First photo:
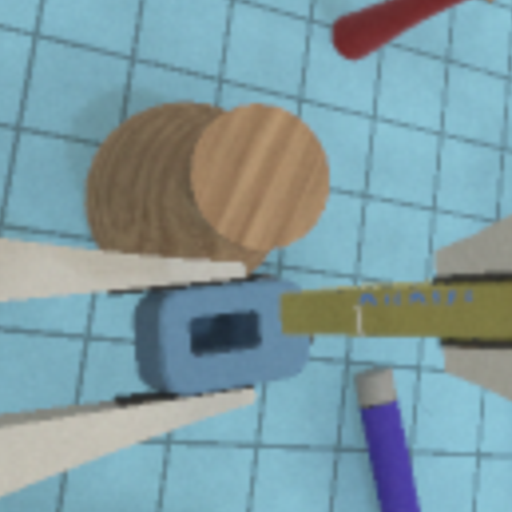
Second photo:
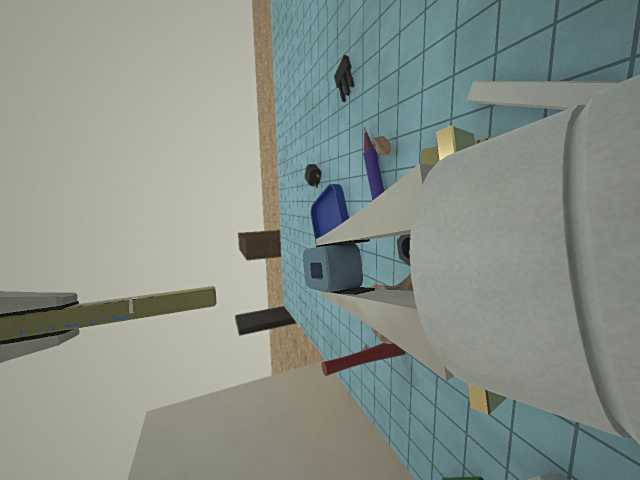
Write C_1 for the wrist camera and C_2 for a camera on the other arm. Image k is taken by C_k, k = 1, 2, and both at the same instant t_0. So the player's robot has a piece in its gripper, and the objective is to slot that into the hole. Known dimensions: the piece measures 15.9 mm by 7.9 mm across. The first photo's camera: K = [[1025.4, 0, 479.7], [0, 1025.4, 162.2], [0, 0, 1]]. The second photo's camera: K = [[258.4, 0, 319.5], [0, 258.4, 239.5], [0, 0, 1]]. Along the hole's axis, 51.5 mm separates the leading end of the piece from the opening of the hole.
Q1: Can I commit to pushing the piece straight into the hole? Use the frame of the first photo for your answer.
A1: Not yet. Shift the piece 5.1 mm toward the bottom of the picture and 2.0 mm further from the camera. Then slide it straight in.
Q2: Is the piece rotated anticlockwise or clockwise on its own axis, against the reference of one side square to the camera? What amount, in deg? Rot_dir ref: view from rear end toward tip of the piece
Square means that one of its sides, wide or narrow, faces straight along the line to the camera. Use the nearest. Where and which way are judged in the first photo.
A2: Anticlockwise, 5°
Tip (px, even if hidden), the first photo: (316, 309)
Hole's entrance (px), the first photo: (225, 333)
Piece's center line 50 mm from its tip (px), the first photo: (466, 306)
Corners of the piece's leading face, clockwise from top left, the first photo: (281, 298), (347, 290), (350, 320), (284, 329)
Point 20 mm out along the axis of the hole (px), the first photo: (259, 334)
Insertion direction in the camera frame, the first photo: [-0.57, 0.12, 0.81]
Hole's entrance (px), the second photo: (316, 270)
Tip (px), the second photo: (216, 295)
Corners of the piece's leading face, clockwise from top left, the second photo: (215, 287), (216, 299), (216, 303), (215, 290)
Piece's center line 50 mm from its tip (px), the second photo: (78, 315)
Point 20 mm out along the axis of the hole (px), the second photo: (280, 275)
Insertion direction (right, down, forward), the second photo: [0.92, -0.07, 0.39]
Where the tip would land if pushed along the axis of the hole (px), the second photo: (318, 280)
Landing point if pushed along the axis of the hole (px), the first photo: (218, 310)
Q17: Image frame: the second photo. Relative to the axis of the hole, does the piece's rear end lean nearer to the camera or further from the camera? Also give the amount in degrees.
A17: Further, 1°
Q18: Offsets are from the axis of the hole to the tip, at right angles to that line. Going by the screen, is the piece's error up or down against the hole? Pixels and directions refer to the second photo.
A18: The error is down on the screen.
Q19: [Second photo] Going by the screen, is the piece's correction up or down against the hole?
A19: The correction is up on the screen.
